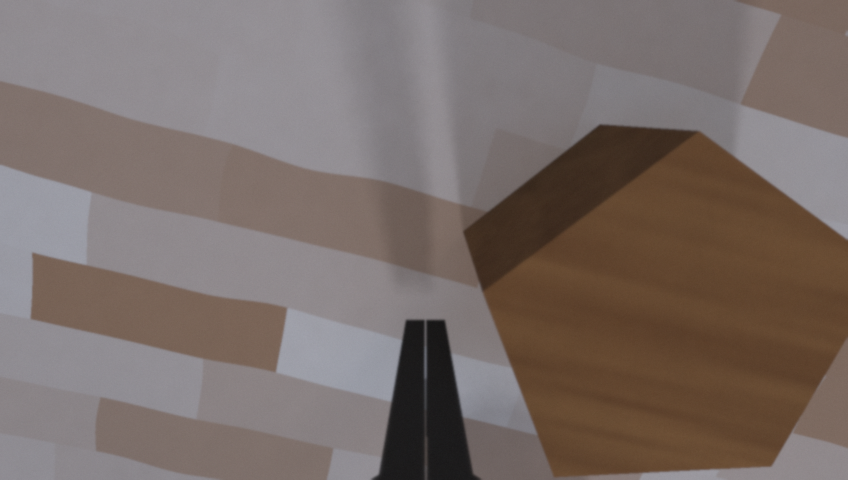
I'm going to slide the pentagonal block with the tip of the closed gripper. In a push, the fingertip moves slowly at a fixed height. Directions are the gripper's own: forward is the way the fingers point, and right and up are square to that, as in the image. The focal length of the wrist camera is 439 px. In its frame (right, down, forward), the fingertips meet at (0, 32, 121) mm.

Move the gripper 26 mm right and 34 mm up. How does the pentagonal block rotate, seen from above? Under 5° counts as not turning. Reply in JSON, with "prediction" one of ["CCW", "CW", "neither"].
{"prediction": "CW"}
